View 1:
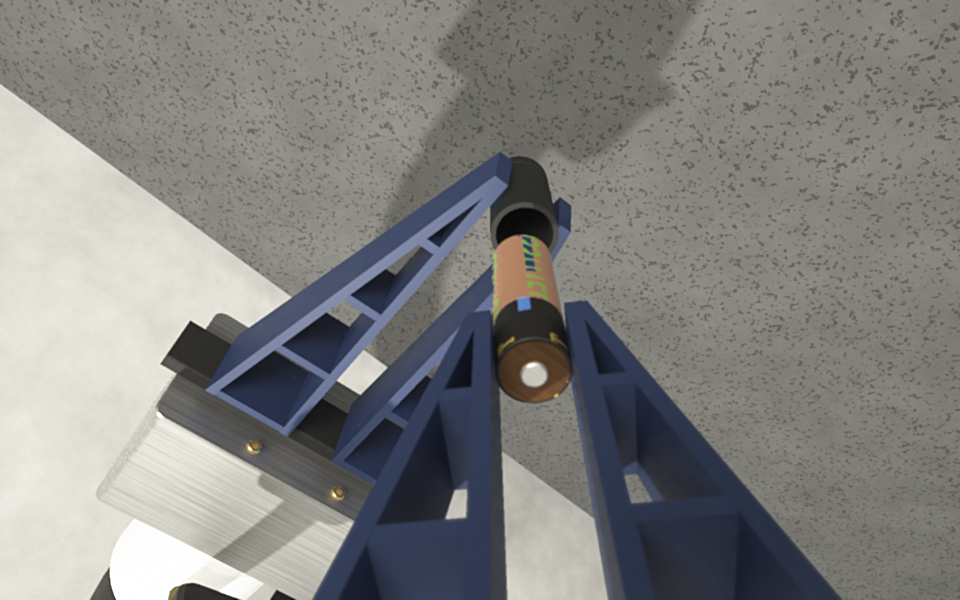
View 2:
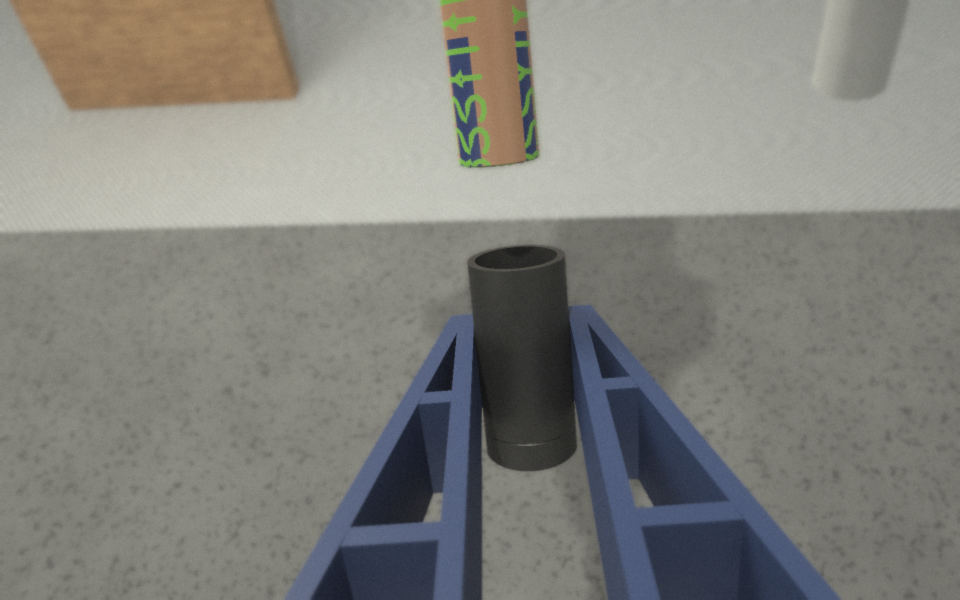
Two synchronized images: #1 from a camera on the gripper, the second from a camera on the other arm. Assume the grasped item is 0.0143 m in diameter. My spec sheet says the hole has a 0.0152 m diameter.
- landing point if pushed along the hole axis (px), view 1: (518, 233)
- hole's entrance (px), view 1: (524, 234)
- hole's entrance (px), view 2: (515, 257)
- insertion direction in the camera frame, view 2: [0.10, 0.95, 0.31]
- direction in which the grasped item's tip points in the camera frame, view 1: [0.00, -0.45, 0.89]
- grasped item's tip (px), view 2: (499, 161)
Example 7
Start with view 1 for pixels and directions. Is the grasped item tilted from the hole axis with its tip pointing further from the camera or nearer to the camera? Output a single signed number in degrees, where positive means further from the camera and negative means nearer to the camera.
1
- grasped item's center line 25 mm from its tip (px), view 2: (484, 10)
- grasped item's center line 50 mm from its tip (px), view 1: (534, 372)
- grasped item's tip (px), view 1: (521, 261)
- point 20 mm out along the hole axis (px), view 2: (506, 146)
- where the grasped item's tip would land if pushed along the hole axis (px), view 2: (508, 258)
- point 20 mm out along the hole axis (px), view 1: (528, 267)
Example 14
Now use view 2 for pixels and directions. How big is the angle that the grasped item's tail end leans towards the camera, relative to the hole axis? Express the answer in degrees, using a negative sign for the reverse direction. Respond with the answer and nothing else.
-1
